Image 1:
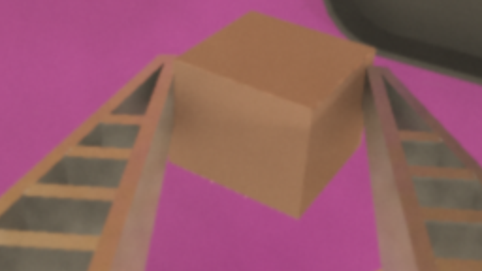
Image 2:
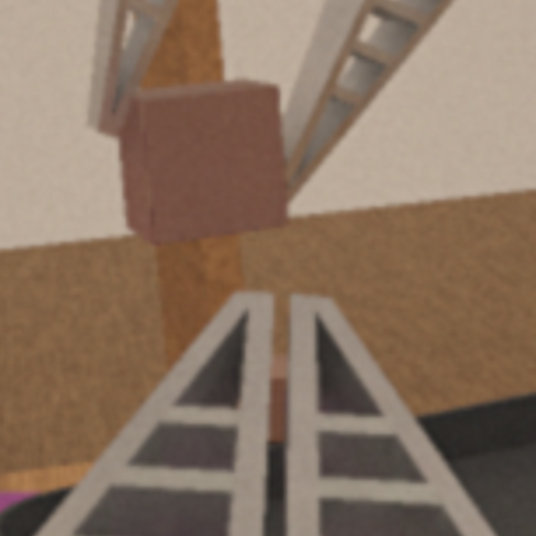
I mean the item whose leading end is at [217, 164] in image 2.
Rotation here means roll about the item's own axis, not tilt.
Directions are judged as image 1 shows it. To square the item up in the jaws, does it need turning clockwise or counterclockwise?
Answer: Counterclockwise
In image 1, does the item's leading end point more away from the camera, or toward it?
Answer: Away
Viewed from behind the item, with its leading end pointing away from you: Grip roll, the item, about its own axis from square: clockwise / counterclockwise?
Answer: Clockwise
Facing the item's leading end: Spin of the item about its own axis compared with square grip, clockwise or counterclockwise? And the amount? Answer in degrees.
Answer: 28° counterclockwise
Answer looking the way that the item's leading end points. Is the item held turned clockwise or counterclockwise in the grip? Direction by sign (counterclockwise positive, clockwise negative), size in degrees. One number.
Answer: -28
